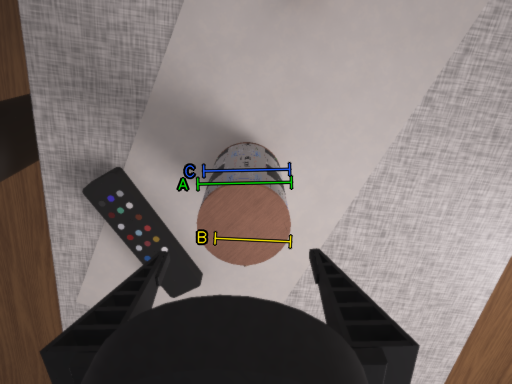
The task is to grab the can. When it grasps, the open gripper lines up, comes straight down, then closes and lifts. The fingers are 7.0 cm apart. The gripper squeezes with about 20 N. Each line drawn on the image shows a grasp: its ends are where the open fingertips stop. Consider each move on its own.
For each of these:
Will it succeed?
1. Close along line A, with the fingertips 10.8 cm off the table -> No
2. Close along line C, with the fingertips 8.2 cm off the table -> No
